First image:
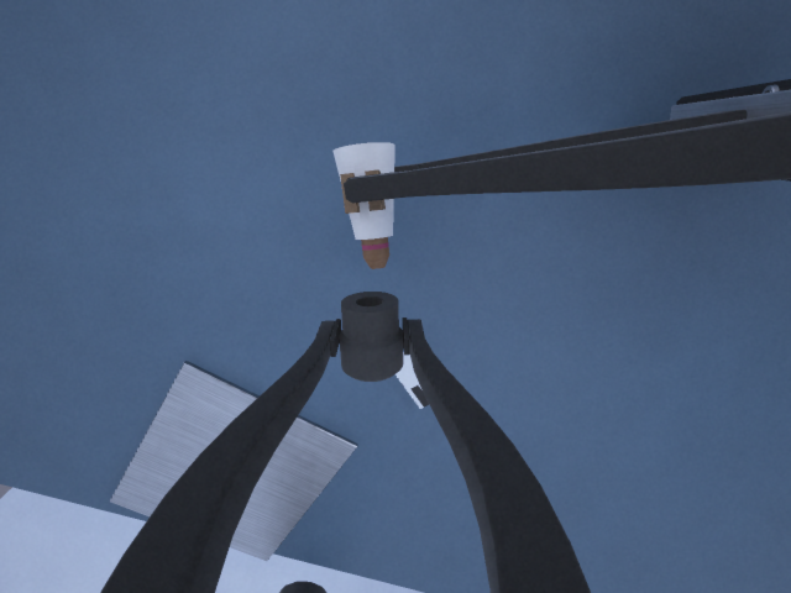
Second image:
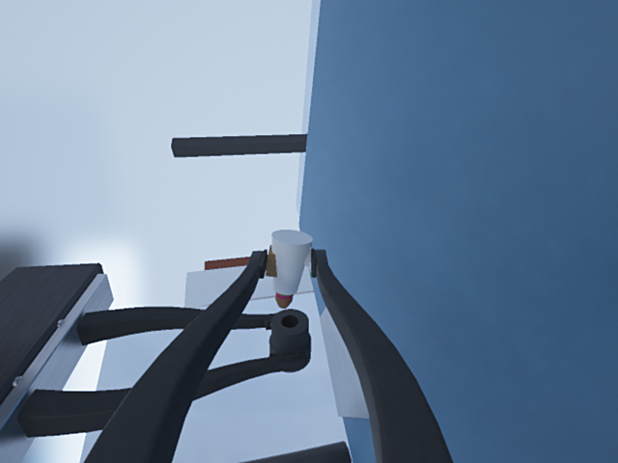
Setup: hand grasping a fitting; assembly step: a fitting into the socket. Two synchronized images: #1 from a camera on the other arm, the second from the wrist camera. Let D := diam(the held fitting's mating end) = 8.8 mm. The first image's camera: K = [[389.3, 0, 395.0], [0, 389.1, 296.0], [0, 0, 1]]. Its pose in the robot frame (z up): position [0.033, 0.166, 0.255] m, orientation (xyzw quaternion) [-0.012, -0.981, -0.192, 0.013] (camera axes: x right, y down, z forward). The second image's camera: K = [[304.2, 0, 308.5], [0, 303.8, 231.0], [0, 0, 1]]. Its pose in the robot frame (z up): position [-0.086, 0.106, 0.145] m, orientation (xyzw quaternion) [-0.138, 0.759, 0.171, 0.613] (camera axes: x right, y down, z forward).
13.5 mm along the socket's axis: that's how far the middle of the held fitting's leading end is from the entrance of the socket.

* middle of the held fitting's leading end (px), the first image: [377, 267]
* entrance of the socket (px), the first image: [369, 301]
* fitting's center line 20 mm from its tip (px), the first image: [370, 205]
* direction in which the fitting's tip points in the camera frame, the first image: [0.10, 0.97, 0.22]
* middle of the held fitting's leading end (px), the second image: [283, 305]
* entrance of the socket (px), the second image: [290, 321]
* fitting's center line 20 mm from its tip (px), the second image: [287, 270]
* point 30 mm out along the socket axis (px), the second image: [289, 273]
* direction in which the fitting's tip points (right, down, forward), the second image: [-0.14, 0.94, 0.32]
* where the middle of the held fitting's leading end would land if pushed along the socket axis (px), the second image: [283, 326]
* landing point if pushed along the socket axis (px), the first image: [379, 305]
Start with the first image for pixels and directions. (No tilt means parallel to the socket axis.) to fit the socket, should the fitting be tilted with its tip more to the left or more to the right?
left
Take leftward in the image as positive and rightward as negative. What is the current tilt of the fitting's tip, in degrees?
-4°
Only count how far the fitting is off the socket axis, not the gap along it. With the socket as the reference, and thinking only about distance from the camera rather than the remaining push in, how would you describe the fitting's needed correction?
Further from the camera
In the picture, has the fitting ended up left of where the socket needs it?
No
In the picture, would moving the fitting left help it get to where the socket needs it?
Yes
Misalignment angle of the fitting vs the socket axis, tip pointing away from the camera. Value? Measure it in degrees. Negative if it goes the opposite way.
-8
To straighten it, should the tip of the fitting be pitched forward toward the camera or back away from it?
The tip should be pitched back away from the camera.
